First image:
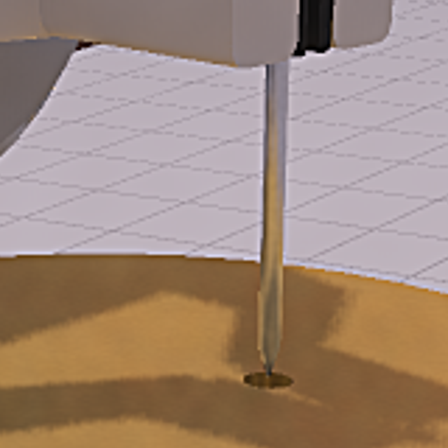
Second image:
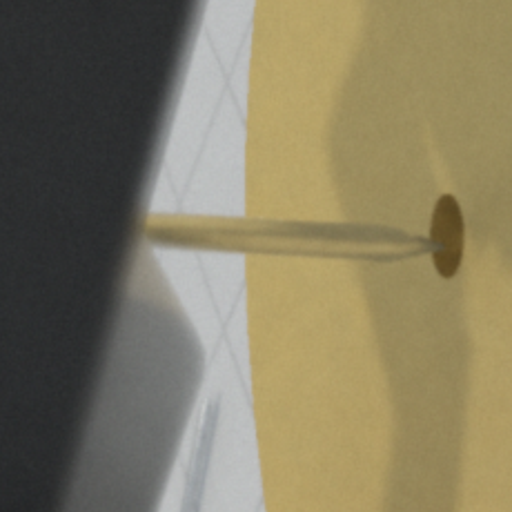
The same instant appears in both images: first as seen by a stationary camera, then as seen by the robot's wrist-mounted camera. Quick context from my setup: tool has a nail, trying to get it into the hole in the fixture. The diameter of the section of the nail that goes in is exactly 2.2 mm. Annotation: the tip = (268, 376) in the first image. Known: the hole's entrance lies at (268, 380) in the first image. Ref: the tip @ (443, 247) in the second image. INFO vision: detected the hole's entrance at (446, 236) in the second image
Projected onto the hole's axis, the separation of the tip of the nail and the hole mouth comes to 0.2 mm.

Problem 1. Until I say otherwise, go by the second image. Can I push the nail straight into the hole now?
Yes. It's lined up and straight, so slide it straight in.
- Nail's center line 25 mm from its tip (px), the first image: (275, 118)
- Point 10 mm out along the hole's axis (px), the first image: (271, 280)
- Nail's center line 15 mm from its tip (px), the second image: (187, 232)
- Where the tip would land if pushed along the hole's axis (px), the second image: (445, 247)
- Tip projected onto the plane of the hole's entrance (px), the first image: (268, 378)

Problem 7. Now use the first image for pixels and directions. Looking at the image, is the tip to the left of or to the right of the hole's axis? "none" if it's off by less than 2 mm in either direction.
none
